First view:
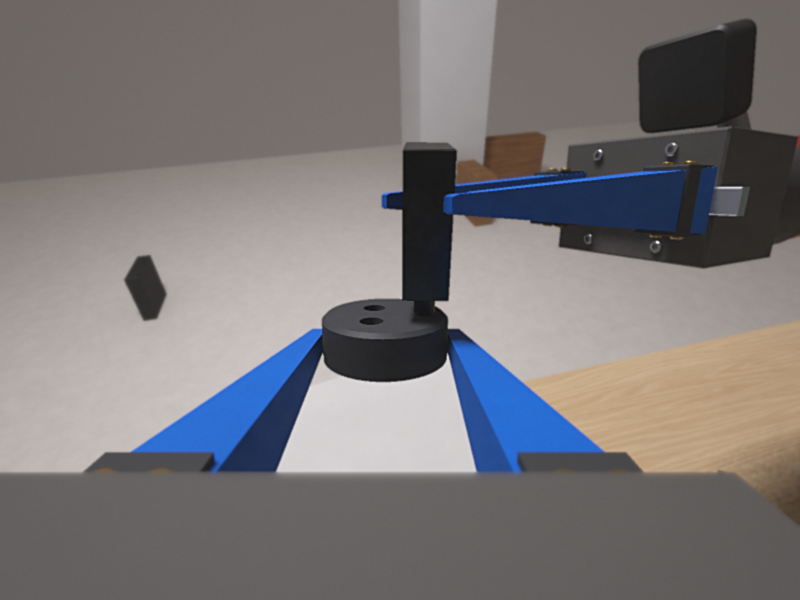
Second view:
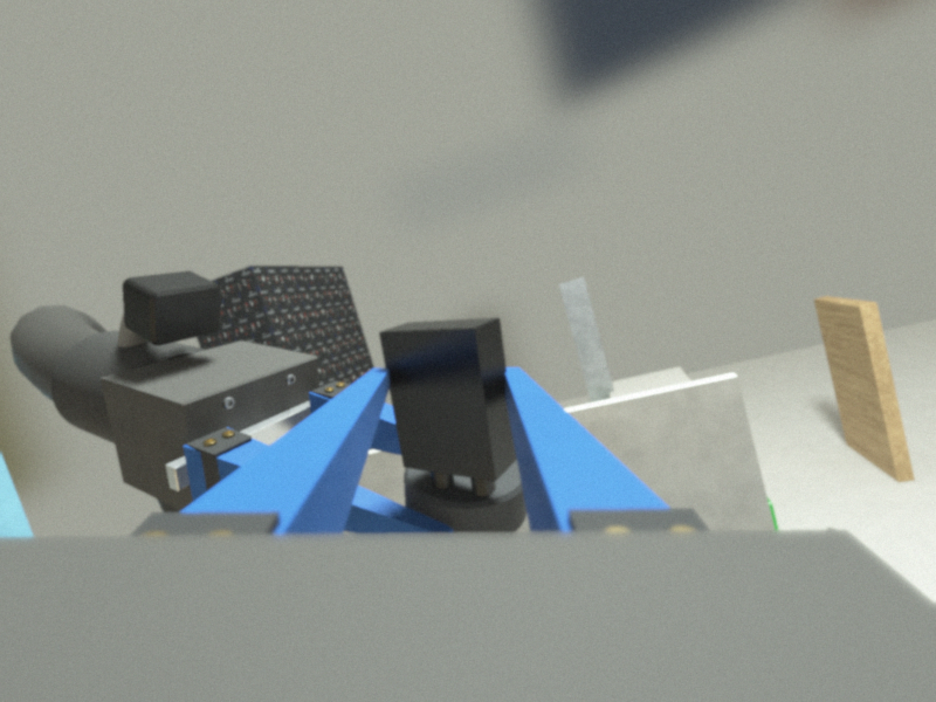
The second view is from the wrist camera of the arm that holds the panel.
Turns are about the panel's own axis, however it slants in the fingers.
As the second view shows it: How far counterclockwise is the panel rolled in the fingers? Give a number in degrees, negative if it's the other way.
-31.4
